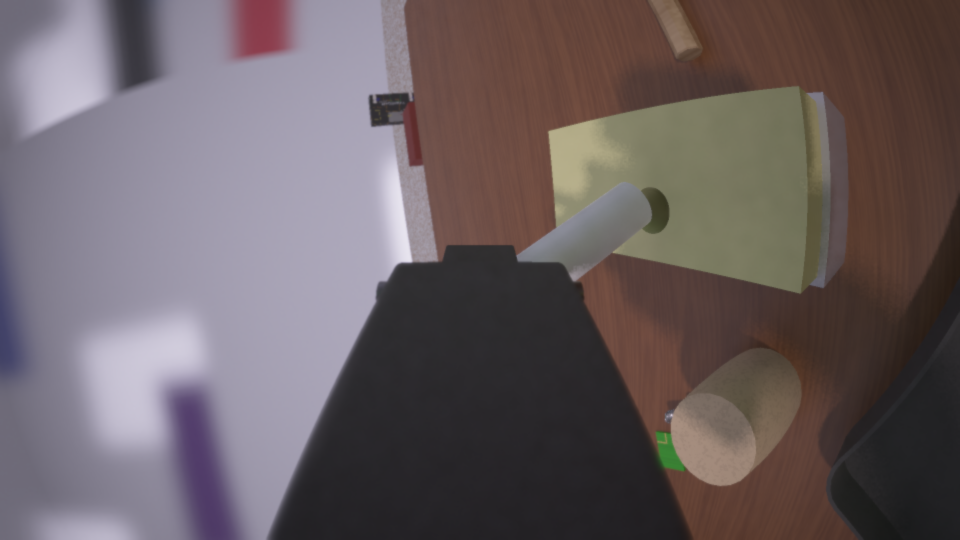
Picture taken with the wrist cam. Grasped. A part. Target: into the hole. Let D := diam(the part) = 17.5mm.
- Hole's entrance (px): [651, 210]
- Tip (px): [633, 203]
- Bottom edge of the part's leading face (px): [643, 224]
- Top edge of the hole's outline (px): [648, 187]
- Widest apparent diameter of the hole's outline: 47 px
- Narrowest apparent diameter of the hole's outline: 35 px
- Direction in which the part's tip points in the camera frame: [0.82, -0.56, 0.13]
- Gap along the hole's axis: 12.7 mm
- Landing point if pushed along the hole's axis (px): [654, 201]
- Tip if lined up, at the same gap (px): [629, 213]
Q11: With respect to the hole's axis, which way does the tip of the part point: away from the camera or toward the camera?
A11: Toward
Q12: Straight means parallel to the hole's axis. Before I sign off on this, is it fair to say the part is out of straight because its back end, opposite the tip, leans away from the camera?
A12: Yes
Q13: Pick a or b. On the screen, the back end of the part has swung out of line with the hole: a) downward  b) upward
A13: a
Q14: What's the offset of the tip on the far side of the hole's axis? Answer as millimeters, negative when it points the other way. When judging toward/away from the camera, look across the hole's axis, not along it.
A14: -2.4
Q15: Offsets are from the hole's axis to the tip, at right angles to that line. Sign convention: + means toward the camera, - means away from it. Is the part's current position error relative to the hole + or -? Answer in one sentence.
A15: The error is +.
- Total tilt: 27°
